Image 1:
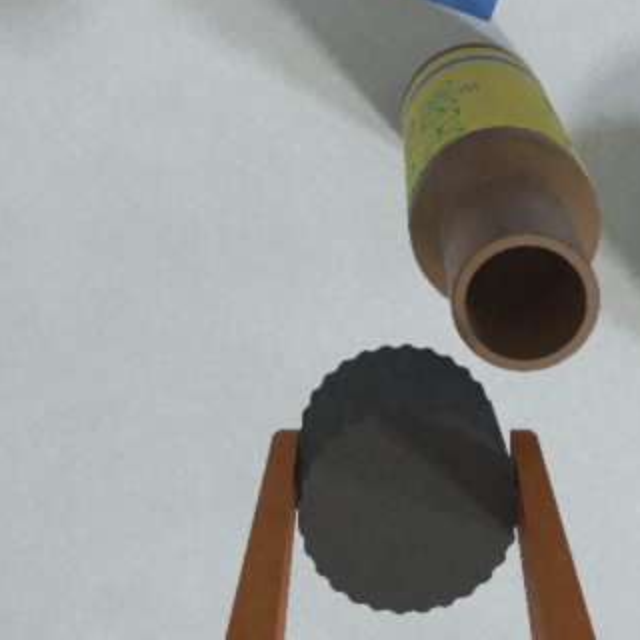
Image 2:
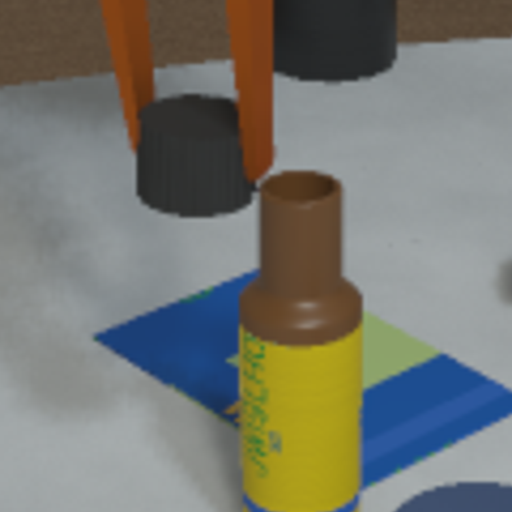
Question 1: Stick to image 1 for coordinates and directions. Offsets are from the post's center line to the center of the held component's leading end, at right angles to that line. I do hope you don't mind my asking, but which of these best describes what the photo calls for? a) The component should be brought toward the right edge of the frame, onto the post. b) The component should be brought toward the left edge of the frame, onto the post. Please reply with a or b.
a
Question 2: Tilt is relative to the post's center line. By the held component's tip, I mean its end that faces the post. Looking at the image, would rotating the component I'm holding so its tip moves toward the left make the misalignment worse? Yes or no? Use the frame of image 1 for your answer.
Yes
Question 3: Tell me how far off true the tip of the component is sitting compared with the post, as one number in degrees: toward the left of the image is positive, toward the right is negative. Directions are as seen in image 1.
4°
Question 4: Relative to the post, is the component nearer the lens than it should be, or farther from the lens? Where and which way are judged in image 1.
Farther
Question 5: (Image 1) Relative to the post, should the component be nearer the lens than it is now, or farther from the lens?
Nearer
